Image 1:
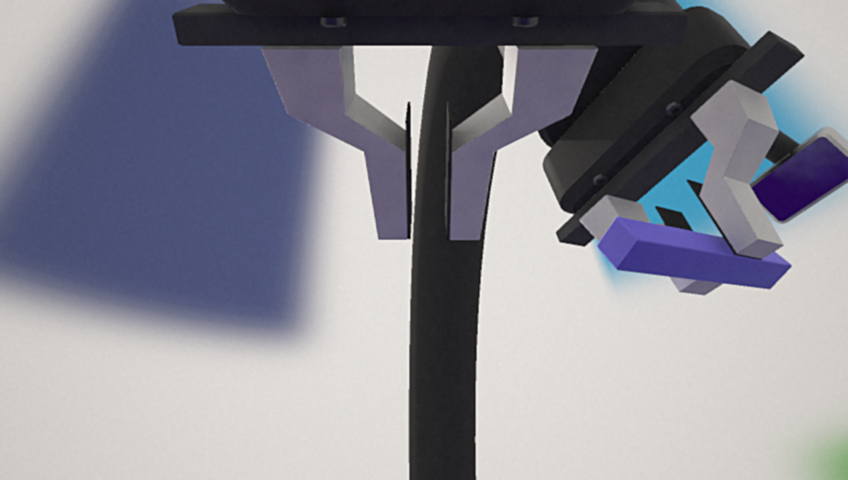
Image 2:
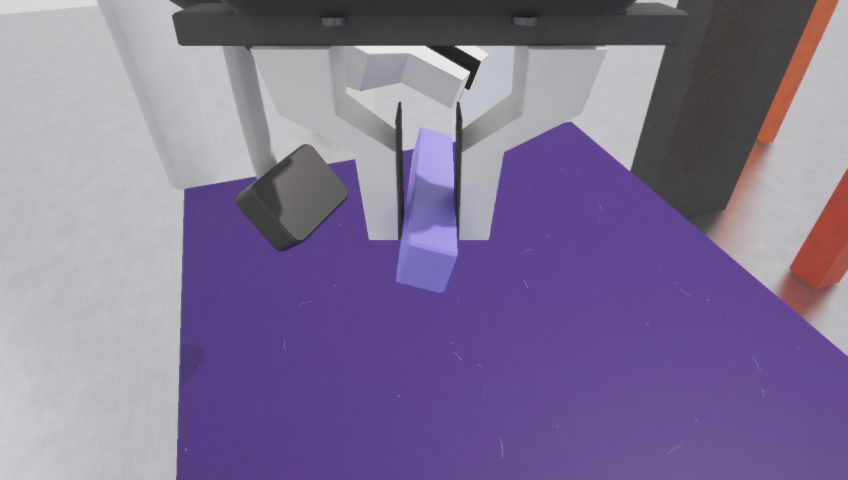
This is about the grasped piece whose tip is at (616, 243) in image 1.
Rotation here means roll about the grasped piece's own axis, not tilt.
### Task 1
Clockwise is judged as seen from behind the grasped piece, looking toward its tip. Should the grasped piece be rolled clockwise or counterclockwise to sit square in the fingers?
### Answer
Counterclockwise
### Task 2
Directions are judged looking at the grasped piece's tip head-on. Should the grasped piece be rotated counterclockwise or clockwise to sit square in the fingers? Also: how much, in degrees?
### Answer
Clockwise, 15 deg
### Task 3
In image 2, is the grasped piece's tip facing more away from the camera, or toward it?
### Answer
Away
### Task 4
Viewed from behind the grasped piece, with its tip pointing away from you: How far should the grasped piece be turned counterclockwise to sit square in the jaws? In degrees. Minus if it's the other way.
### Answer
+15
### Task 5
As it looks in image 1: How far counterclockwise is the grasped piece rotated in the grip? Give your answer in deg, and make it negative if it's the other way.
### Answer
+15
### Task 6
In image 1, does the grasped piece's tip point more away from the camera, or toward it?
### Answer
Toward
